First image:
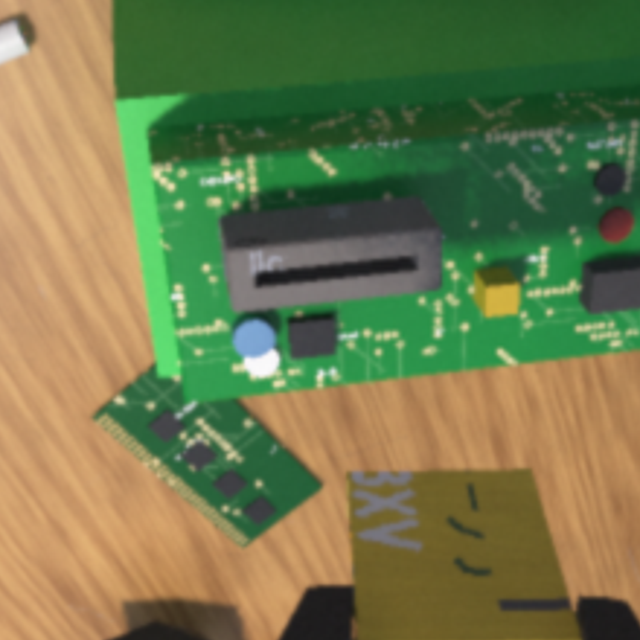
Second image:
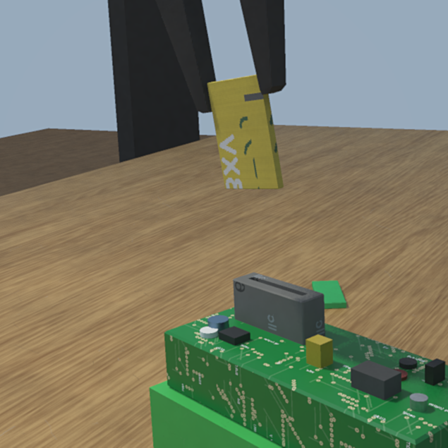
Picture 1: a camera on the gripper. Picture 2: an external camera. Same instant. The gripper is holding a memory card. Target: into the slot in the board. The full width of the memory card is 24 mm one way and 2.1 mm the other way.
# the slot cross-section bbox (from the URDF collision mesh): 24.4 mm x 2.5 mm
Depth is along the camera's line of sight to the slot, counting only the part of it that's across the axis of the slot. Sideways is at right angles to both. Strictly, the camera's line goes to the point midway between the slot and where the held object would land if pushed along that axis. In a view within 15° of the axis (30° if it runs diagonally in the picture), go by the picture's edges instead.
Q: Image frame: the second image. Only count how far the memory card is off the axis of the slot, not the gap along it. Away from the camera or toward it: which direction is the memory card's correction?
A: Away from the camera.
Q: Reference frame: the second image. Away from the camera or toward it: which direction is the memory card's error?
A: Toward the camera.
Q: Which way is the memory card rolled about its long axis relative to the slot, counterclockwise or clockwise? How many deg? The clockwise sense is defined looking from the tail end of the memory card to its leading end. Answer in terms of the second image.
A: 2.2° clockwise
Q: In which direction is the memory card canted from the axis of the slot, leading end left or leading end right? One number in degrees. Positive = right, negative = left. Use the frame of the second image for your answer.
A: 7.1
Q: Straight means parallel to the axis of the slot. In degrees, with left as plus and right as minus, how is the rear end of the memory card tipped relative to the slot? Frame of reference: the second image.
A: +7.1°
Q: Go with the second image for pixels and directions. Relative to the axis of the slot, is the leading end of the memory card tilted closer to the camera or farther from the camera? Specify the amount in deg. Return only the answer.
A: 4.2° closer
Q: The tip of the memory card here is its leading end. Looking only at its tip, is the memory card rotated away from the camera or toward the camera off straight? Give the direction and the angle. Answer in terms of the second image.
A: Toward the camera, 4.2°
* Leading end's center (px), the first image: (438, 476)
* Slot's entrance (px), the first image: (337, 271)
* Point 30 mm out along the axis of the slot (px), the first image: (378, 365)
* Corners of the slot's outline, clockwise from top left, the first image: (253, 271), (418, 254), (418, 270), (255, 288)
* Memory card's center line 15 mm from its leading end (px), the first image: (451, 549)
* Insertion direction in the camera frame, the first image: [-0.18, -0.60, 0.78]
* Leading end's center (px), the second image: (253, 188)
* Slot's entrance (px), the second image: (276, 285)
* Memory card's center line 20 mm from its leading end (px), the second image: (242, 119)
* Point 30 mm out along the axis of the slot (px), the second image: (273, 192)
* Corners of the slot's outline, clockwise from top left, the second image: (247, 278), (253, 276), (308, 293), (302, 295)
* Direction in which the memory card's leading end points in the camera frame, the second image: [0.17, 0.98, 0.11]
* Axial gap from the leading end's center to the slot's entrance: 3.48 cm
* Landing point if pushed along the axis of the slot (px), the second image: (258, 302)
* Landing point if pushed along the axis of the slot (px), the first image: (383, 354)
